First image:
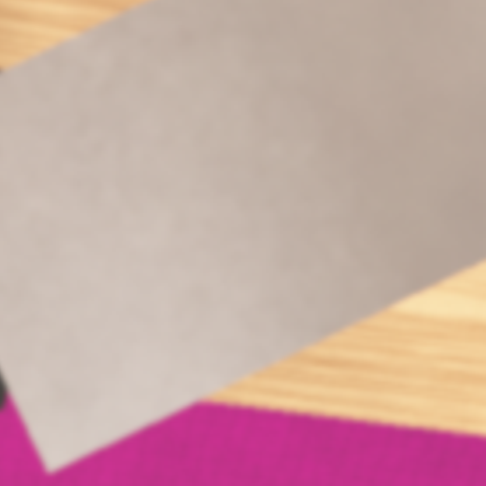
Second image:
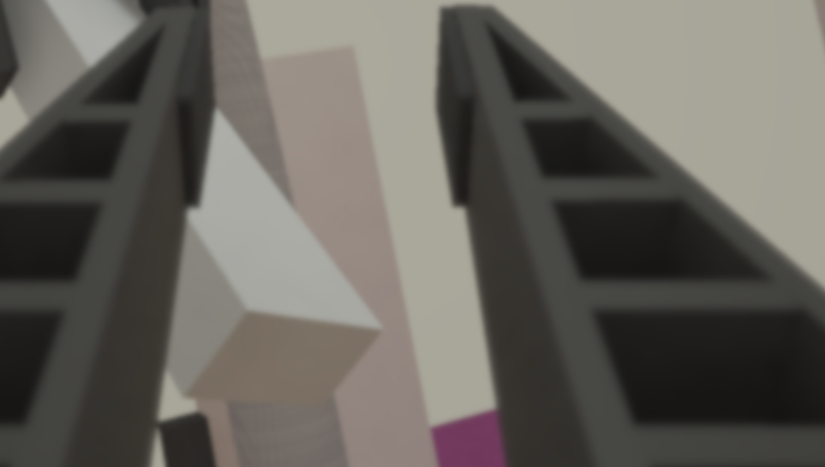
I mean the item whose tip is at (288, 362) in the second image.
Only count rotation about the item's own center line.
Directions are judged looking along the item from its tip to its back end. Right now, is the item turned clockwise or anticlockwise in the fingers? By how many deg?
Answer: 25 degrees clockwise

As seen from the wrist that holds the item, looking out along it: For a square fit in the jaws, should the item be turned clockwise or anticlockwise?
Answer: Clockwise

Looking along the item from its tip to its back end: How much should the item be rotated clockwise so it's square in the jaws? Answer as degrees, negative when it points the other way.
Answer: -25

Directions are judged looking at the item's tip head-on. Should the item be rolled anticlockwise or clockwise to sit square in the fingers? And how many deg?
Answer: 25 degrees anticlockwise
